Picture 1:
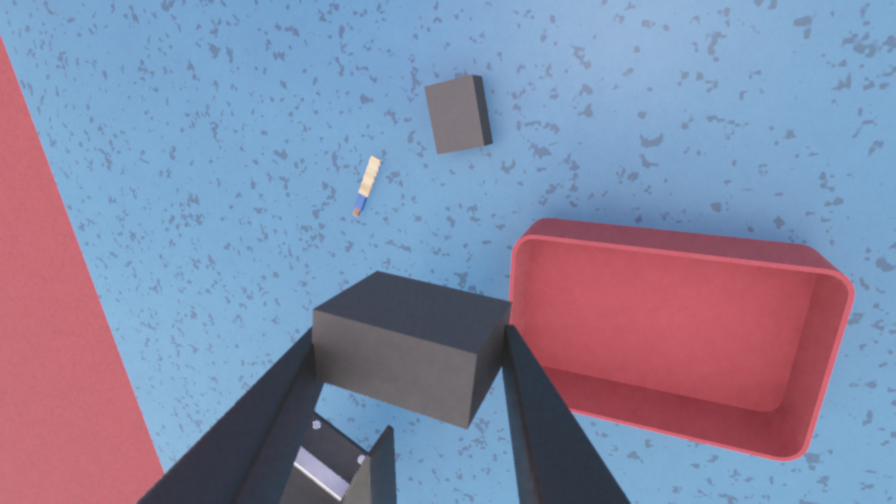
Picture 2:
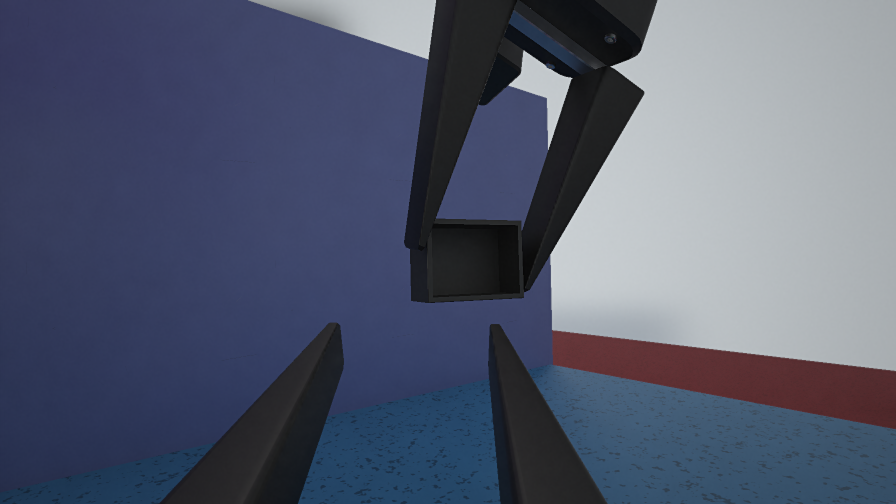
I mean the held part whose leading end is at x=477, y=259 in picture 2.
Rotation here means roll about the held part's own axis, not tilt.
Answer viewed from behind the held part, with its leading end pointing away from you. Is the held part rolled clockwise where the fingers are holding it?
Yes

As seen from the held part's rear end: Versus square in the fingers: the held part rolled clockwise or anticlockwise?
Clockwise

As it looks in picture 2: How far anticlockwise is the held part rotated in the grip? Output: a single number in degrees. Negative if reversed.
20

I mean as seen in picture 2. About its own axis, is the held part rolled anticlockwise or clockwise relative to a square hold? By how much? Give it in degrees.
20° anticlockwise
